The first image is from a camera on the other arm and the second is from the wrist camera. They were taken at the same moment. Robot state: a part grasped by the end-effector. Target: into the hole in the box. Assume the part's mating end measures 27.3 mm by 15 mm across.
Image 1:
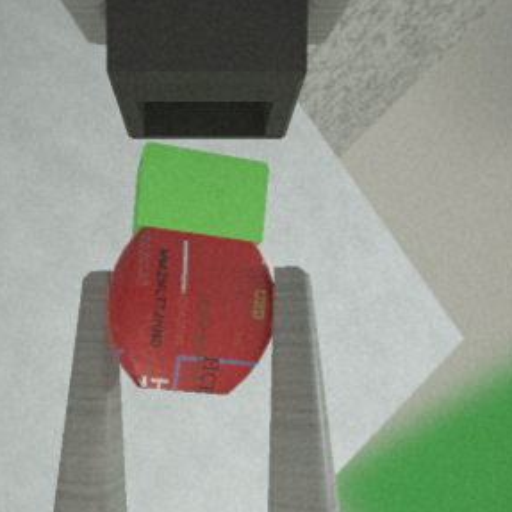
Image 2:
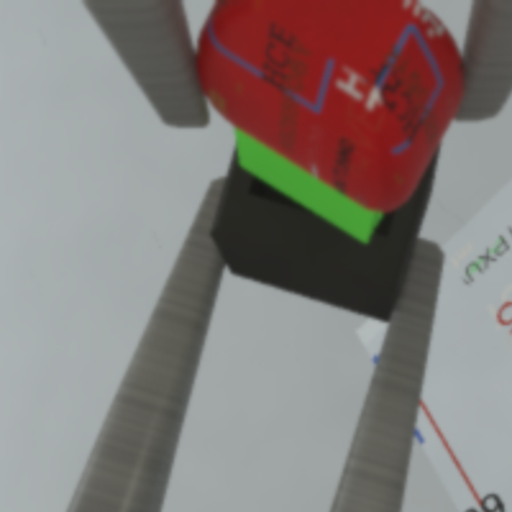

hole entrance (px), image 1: (204, 119)
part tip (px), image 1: (201, 163)
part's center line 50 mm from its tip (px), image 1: (181, 384)
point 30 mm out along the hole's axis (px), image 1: (204, 249)
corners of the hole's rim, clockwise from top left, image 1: (135, 101), (273, 101), (264, 135), (144, 135)
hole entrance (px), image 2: (330, 172)
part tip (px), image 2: (323, 171)
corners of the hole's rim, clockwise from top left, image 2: (273, 106), (414, 150), (387, 237), (248, 193)
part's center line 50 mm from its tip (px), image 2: (335, 11)
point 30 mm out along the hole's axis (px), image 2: (322, 92)
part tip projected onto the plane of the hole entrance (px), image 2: (326, 197)
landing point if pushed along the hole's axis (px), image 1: (201, 110)
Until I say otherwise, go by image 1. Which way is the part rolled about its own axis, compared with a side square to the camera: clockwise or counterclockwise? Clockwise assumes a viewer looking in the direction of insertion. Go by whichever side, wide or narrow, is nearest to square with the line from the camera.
clockwise
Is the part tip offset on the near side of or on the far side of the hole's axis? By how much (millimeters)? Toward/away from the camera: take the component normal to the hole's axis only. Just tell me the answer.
near side, 4.8 mm
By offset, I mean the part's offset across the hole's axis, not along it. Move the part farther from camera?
Yes
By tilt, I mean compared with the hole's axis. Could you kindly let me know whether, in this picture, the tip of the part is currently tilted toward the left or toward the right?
The tip is tilted toward the right.
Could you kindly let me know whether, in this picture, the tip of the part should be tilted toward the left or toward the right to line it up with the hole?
The tip should be tilted toward the left.
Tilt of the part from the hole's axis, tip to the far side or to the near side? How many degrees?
0°
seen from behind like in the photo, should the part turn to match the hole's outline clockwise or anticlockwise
anticlockwise
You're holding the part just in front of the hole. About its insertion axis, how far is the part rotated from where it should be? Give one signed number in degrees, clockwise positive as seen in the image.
+12°
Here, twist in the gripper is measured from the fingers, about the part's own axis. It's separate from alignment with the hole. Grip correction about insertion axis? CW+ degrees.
-31°
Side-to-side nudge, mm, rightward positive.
0.7 mm
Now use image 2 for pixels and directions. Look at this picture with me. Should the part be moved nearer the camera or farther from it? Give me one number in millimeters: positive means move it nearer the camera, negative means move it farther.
-4.7 mm
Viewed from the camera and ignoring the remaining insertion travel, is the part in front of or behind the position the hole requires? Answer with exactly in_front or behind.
in_front
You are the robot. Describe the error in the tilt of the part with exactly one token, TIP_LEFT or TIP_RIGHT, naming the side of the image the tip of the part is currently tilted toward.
TIP_LEFT
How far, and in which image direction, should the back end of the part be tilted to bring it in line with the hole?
5° to the left
